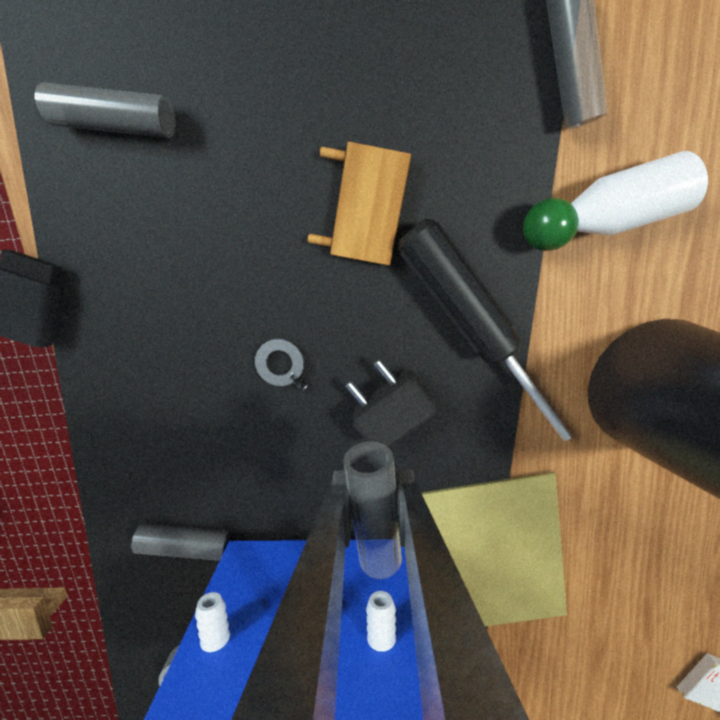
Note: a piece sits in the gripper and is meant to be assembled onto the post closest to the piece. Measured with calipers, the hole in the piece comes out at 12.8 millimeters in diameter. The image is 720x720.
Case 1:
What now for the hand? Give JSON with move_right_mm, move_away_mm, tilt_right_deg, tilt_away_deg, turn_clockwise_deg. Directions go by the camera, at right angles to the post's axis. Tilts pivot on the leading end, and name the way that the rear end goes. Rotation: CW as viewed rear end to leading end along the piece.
{"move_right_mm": -0.2, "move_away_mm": 5.1, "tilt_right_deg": 4, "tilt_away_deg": 15, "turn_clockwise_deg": 0}
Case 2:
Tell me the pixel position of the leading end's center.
(380, 558)
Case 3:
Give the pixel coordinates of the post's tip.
(380, 600)
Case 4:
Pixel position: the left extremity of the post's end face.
(369, 600)
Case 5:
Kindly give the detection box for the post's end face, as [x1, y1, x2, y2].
[369, 591, 392, 610]
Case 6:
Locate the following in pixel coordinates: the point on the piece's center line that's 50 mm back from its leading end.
(369, 466)
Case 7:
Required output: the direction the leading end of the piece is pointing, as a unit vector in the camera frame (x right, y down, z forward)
[0.10, 0.86, 0.49]
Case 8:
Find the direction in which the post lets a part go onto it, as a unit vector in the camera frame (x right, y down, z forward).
[0.03, 0.96, 0.26]
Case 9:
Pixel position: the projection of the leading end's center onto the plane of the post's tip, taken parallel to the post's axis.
(381, 610)
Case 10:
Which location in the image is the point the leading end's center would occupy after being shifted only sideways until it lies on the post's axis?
(379, 549)
